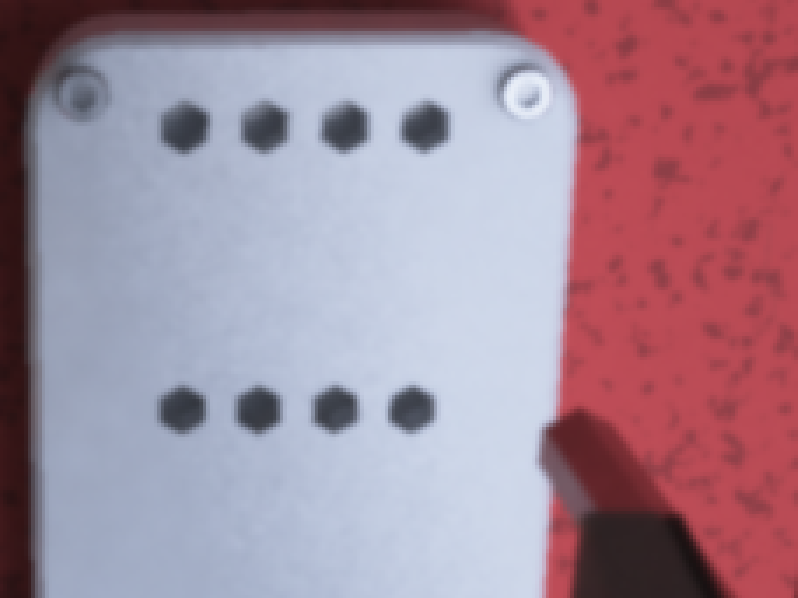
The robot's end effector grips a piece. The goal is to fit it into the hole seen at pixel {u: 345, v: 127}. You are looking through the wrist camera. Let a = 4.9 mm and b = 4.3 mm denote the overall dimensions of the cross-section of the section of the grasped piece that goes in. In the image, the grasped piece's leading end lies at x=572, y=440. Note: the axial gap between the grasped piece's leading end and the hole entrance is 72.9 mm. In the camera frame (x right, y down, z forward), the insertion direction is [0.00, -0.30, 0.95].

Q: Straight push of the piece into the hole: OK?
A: No. Tilt the piece's rear end 7.4 degrees left and 10.7 degrees up in the image, pivoting on its tip. Move the piece 5 mm left and 5 mm up in the image. Then push it straight in.
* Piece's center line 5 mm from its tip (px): x=603, y=485
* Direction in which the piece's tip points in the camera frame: [-0.13, -0.47, 0.87]
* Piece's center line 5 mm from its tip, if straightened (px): x=593, y=470
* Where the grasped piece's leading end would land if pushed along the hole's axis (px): x=396, y=179
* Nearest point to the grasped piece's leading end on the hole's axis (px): x=491, y=357
